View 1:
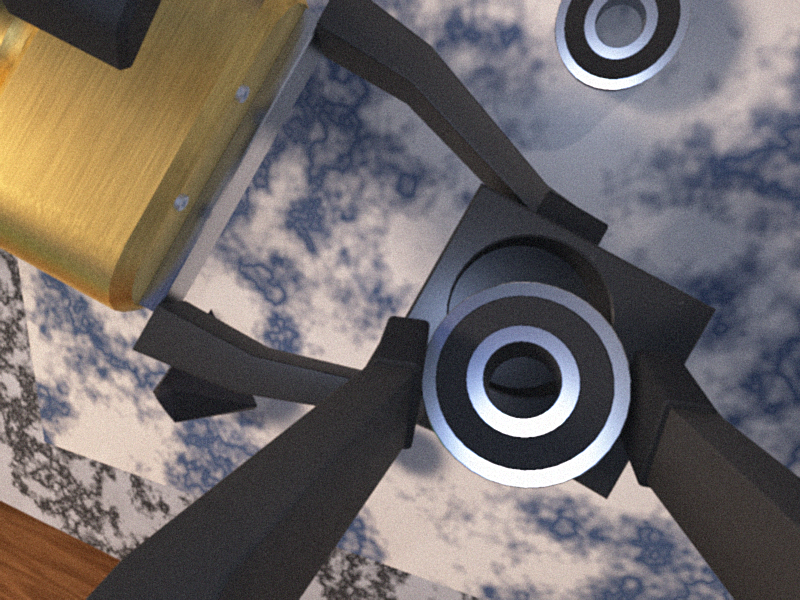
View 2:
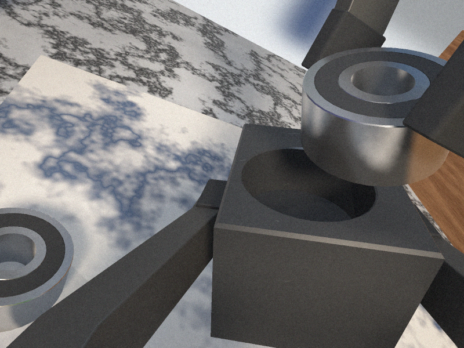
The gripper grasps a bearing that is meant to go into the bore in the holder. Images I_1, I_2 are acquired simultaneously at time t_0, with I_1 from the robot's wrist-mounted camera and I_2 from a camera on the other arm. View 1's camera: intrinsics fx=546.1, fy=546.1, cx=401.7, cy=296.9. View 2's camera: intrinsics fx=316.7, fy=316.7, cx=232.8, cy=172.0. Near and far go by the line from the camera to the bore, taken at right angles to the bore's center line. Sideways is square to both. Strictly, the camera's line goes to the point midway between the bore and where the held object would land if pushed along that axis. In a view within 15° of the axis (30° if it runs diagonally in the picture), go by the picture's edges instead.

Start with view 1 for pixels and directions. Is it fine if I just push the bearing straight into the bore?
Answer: No. Tilt the bearing's tail end 7.8° right and 13.6° toward the bottom of the picture, pivoting on its leading end. Shift the bearing 4 mm right and 19 mm toward the top of the picture. Then push it straight in.
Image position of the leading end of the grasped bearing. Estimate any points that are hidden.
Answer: (522, 390)
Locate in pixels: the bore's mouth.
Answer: (529, 316)
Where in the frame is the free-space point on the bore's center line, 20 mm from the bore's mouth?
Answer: (541, 316)
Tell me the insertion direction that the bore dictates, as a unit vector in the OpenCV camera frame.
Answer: [0.08, 0.04, 1.00]
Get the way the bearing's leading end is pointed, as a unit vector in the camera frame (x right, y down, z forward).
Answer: [0.22, 0.27, 0.94]
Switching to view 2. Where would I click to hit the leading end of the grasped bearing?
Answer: (369, 137)
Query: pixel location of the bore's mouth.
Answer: (306, 177)
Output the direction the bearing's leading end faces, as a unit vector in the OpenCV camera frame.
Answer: [0.12, 0.71, 0.69]
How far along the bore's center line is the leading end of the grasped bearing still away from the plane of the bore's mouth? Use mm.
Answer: 15 mm
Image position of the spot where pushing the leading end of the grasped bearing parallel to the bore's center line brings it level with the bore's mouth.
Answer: (357, 175)
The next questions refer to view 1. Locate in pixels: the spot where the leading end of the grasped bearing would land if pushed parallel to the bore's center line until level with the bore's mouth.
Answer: (515, 383)
